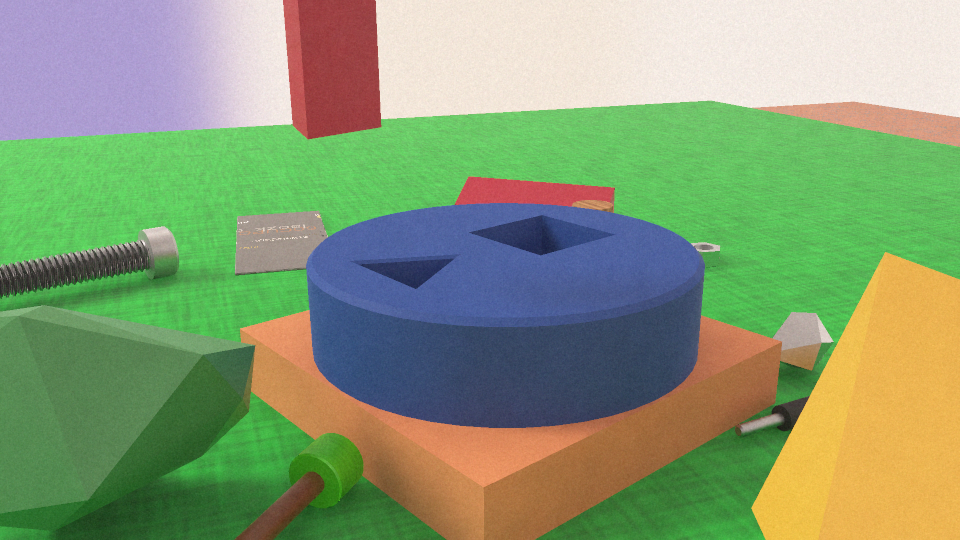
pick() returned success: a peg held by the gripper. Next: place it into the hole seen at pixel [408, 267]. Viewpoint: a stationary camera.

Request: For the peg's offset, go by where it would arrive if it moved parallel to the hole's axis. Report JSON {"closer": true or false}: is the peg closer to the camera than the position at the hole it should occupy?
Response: {"closer": true}

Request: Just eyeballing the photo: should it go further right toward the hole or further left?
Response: It should go further right.

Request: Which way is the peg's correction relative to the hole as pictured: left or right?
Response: Right
